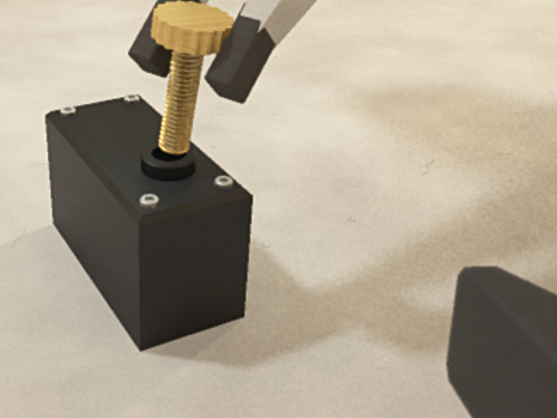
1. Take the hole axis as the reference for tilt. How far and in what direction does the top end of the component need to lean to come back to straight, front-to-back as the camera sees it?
2° away from the camera
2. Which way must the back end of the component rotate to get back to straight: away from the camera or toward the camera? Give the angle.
Away from the camera, 2°
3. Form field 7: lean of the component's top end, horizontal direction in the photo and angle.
Right, 7°
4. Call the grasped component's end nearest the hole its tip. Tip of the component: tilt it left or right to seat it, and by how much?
Right by 7°
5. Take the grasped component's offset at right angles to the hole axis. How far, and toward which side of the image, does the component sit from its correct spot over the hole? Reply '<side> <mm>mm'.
right 1mm
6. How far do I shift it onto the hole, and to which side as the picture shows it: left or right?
1 mm to the left
